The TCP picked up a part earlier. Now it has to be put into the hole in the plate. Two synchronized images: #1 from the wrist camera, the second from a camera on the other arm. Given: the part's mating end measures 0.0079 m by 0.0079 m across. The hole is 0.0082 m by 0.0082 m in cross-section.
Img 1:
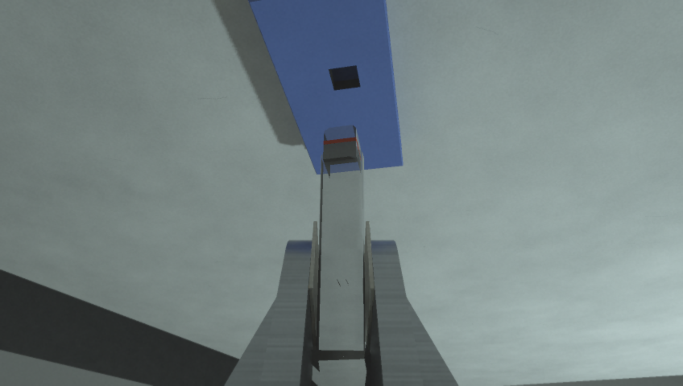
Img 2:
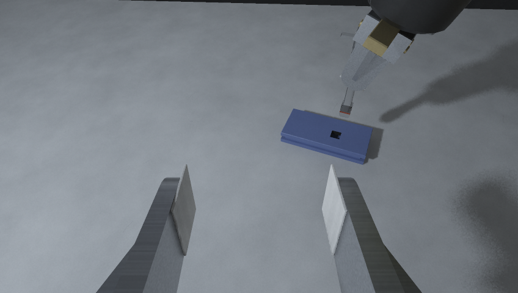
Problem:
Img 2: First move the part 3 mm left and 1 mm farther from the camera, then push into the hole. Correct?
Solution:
Yes. It's already straight, so go ahead.
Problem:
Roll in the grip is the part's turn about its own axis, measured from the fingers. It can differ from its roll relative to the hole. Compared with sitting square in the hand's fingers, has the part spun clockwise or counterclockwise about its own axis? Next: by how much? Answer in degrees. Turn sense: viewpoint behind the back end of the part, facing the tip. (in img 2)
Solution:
counterclockwise, 11°
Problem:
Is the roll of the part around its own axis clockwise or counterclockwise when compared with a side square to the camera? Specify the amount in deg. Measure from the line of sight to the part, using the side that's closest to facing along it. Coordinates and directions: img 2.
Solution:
Can't tell exactly from this view: somewhere between 21° clockwise and 15° counterclockwise. I'd look again from closer, or from another side.
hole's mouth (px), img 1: [344, 78]
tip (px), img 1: [342, 134]
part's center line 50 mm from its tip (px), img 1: [340, 331]
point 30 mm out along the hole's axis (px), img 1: [343, 156]
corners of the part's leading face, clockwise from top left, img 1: [329, 127], [352, 124], [356, 140], [333, 143]
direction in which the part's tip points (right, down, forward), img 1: [0.01, -0.82, 0.57]
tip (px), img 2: [344, 114]
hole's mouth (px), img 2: [335, 134]
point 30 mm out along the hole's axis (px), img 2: [341, 109]
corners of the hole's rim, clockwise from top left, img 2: [332, 130], [341, 132], [339, 139], [329, 136]
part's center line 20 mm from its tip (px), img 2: [349, 95]
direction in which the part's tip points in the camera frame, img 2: [0.05, 0.64, 0.77]
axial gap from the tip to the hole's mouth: 25 mm
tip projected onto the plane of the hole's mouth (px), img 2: [339, 136]
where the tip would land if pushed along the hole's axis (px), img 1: [343, 68]
